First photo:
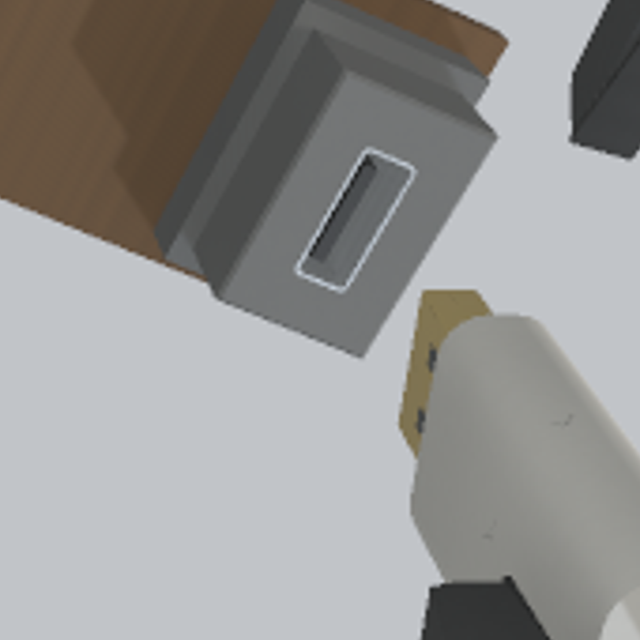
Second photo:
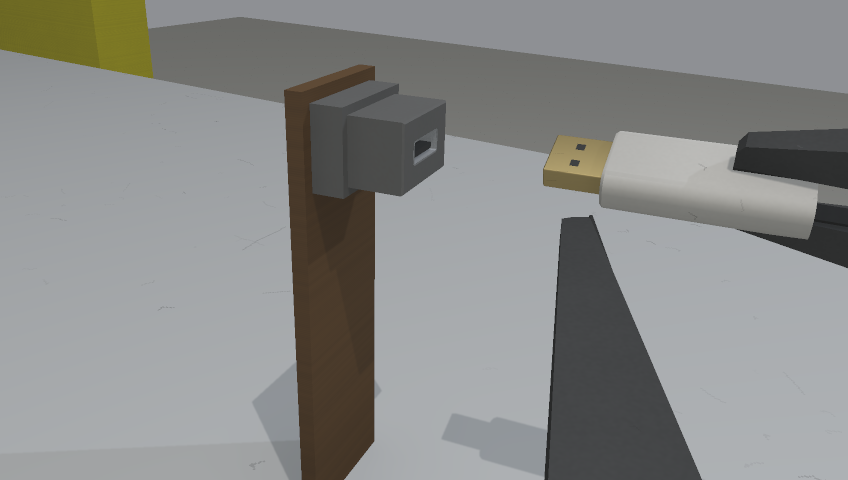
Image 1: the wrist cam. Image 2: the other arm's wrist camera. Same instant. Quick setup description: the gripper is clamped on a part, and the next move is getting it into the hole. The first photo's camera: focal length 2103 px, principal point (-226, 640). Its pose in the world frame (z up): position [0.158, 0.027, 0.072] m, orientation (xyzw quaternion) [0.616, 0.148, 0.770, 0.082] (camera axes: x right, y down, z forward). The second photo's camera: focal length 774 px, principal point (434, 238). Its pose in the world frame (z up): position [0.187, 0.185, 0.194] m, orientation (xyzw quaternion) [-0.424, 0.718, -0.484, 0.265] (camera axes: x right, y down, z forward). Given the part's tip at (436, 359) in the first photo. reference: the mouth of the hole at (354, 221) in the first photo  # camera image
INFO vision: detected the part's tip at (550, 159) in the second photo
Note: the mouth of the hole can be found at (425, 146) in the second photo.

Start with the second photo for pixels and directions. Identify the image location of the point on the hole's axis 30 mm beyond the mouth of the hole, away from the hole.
(560, 166)
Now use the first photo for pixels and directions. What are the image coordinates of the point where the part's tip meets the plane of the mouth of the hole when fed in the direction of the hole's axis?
(357, 233)
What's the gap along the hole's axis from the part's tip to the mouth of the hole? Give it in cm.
2.76 cm
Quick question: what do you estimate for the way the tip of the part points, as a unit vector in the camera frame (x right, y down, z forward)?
[0.01, -0.53, 0.85]
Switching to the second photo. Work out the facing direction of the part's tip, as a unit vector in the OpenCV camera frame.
[-0.93, -0.17, 0.34]
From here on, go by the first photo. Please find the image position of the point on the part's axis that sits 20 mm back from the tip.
(508, 476)
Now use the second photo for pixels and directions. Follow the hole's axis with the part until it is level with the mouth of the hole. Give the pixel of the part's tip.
(427, 141)
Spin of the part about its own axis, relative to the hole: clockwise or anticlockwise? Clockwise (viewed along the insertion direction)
anticlockwise
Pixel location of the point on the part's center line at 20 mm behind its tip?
(649, 173)
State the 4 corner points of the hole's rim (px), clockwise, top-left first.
(414, 142), (436, 129), (436, 150), (414, 164)
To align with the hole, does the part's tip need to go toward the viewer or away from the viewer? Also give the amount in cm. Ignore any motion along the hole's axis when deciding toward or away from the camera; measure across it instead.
toward, 0.07 cm
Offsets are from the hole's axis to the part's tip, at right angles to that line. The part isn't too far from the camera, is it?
Yes, it is.
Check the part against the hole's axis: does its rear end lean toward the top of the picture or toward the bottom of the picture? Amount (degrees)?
0 deg
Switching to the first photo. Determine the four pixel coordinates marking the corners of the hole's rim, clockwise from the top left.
(367, 150), (413, 170), (342, 289), (297, 270)
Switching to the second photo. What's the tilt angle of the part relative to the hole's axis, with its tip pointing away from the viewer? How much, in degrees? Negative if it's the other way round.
0
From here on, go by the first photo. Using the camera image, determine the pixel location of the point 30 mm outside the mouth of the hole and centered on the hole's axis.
(442, 357)
